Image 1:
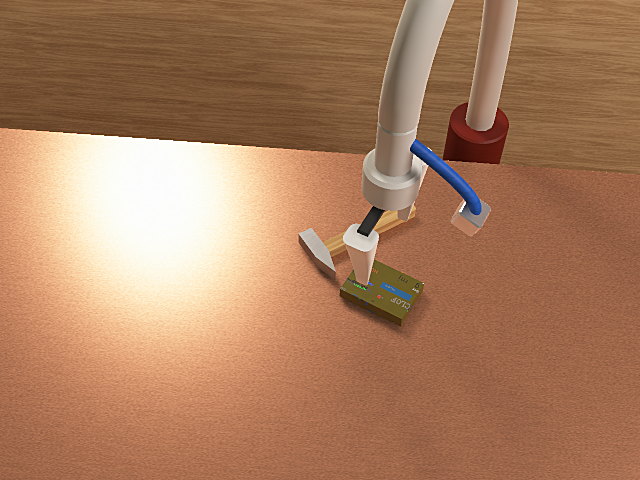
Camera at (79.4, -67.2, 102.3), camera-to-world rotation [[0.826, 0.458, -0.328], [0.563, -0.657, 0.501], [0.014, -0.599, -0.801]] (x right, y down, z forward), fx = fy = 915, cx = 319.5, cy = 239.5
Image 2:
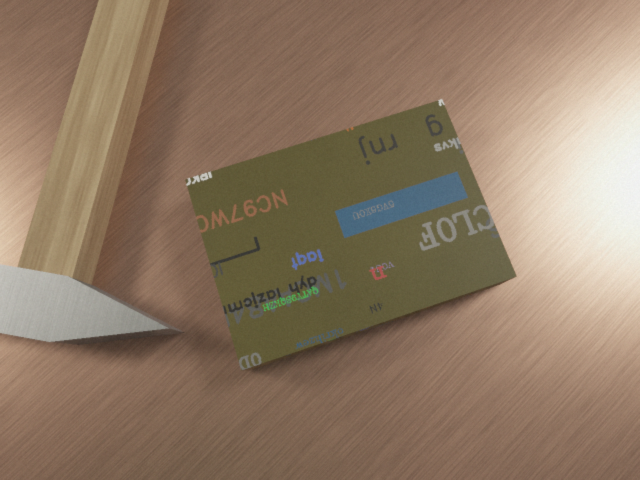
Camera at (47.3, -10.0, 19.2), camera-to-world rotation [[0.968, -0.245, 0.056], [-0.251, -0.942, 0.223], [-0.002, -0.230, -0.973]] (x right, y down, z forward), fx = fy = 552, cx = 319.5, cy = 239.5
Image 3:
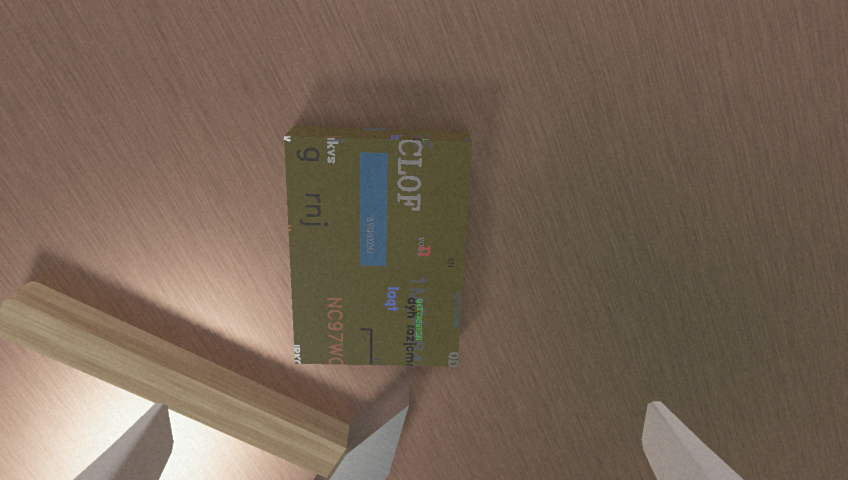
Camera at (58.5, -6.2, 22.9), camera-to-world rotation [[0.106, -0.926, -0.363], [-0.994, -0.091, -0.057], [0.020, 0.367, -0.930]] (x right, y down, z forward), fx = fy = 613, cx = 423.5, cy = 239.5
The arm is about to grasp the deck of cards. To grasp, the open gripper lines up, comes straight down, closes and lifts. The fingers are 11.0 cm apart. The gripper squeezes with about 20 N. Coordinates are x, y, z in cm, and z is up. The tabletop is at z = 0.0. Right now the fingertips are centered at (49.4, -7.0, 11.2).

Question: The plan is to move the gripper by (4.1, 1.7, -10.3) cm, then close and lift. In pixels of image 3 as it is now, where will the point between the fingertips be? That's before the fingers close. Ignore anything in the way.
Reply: (375, 144)

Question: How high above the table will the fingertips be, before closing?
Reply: 0.9 cm

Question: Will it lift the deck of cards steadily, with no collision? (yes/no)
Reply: yes

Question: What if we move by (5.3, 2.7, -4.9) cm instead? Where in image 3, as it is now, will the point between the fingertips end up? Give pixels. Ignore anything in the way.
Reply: (329, 143)

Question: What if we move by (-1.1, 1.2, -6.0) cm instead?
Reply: (371, 329)

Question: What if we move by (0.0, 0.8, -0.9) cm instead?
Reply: (376, 398)

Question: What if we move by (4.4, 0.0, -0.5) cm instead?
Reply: (430, 238)
